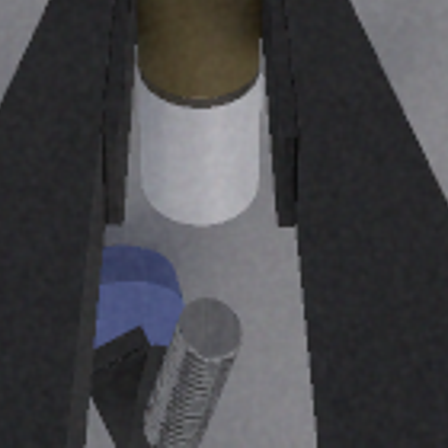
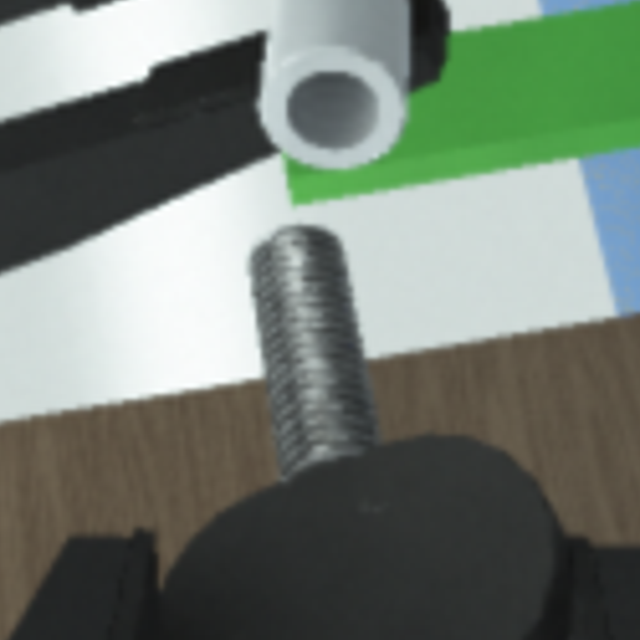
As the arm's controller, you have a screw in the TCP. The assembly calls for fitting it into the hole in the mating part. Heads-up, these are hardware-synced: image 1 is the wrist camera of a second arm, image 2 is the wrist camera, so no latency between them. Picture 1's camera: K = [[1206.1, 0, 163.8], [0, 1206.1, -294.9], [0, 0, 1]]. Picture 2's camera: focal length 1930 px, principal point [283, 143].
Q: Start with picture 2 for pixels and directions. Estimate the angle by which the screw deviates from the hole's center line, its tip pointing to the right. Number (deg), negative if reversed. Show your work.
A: Tip at [295, 255]
30 mm back along its center line: [339, 504]
If it were straight, that would be at [274, 469]
The difference has a component of 68.5 px to the right
At about 11.48 px/mm, that's 68.5 / 11.48 = 6.0 mm
Its rear end leans asin(6.0 / 30) = 12° that way, so its tip points to the left
Final answer: -12
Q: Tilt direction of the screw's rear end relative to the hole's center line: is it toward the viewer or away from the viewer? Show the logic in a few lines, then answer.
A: Tip at [295, 255]
30 mm back along its center line: [339, 504]
If it were straight, that would be at [274, 469]
The difference has a component of 35.7 px away from the viewer
At about 8.25 px/mm, that's 35.7 / 8.25 = 4.3 mm
Its rear end leans asin(4.3 / 30) = 8° that way, so its tip points toward the viewer
Final answer: away
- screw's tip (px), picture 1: [211, 327]
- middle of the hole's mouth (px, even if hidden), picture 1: [200, 180]
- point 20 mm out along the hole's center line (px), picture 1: [200, 281]
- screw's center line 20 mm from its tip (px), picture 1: [183, 400]
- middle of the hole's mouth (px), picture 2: [333, 110]
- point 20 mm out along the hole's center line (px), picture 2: [324, 219]
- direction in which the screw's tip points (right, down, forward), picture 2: [-0.12, -0.69, 0.72]
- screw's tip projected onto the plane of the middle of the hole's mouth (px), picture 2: [310, 105]
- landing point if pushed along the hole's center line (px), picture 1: [211, 191]
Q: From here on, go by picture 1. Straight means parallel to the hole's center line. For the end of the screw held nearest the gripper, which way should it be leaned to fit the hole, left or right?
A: right
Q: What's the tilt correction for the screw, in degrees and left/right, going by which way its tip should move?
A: 13° left
